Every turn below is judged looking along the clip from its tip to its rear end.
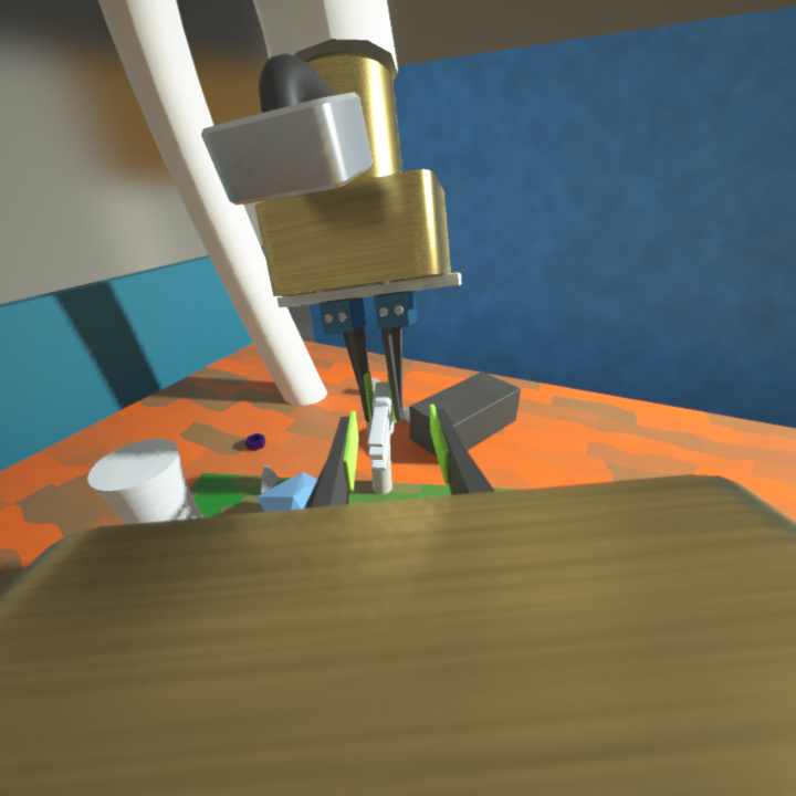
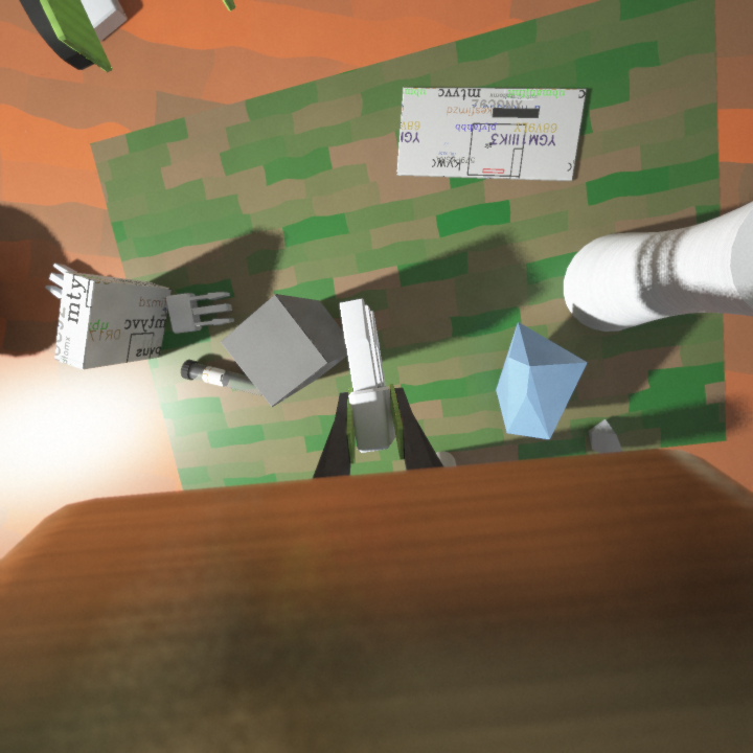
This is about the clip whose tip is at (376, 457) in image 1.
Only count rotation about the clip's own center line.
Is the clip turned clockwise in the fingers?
Yes
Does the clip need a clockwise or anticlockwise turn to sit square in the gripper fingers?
Anticlockwise
